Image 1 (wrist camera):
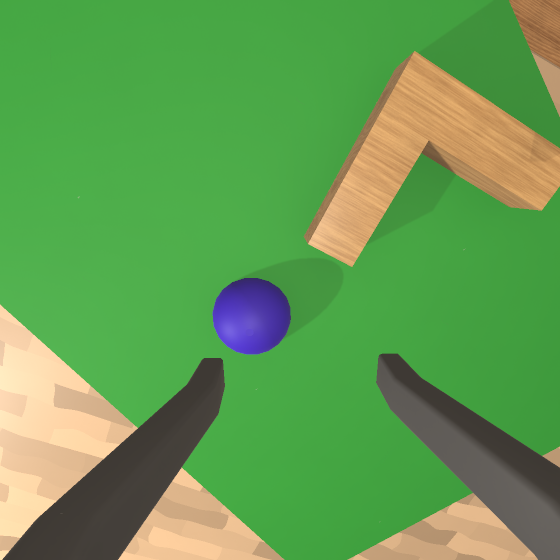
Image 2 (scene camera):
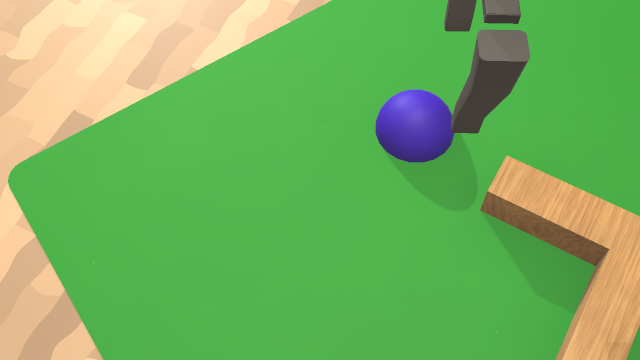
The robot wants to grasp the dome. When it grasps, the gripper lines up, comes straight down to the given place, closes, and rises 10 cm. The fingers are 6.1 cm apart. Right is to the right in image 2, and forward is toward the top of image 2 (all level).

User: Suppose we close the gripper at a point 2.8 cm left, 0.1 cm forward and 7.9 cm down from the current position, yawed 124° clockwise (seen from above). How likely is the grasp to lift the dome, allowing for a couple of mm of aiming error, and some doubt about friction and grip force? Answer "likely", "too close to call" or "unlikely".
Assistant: unlikely
